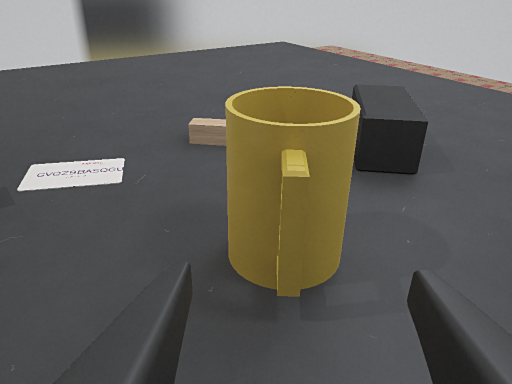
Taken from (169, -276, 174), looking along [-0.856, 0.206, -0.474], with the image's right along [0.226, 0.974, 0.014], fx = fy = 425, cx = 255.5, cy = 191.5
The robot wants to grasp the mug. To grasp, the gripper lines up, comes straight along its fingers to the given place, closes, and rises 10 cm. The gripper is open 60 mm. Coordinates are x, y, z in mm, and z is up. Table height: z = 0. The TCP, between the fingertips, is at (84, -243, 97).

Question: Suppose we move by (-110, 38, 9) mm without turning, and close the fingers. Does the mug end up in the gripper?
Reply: No.

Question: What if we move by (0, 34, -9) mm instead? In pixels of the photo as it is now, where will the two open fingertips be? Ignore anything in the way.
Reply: (304, 286) and (505, 293)

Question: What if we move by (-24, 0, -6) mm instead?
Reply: (185, 246) and (367, 252)

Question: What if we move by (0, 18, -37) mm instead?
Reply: (253, 358) and (439, 366)

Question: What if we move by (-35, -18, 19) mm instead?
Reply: (119, 167) and (309, 173)

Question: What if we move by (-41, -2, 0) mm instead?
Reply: (174, 205) and (341, 211)

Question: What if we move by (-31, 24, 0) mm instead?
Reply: (251, 212) and (423, 217)

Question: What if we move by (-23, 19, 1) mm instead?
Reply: (243, 224) and (426, 230)
